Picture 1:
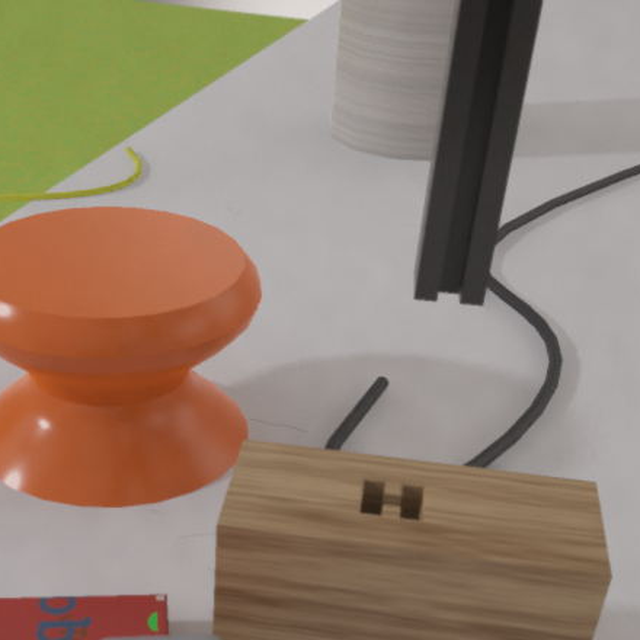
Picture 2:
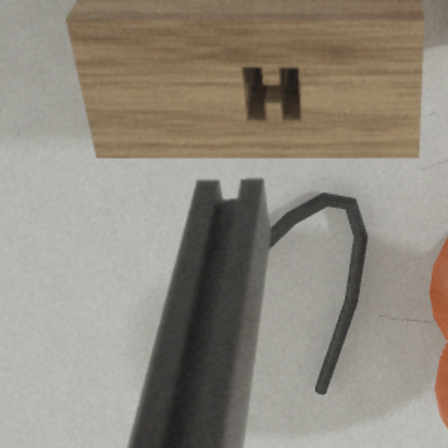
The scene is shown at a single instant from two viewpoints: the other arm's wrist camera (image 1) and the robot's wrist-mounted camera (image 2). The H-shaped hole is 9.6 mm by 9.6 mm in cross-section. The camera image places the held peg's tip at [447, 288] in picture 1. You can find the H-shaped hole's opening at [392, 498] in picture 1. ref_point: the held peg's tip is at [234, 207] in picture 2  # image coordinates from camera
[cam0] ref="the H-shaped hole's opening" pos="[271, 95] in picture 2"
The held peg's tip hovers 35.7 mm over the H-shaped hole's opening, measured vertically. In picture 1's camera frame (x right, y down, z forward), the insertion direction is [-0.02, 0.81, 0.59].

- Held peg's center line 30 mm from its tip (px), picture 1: [487, 61]
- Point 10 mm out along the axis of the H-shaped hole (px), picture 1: [400, 444]
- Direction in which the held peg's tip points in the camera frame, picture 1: [-0.03, 0.81, 0.59]
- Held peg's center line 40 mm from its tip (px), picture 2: [197, 402]
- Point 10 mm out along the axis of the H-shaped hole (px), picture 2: [268, 121]
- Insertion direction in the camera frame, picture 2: [-0.05, -0.66, 0.75]
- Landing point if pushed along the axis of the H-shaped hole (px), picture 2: [253, 98]
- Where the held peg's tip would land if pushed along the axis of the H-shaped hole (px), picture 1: [412, 498]
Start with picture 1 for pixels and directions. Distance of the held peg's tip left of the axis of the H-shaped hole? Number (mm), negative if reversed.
-3
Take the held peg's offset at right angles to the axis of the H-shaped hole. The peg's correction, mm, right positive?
-3 mm
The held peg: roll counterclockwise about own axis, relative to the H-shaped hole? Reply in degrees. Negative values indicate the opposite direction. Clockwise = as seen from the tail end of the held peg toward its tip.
2
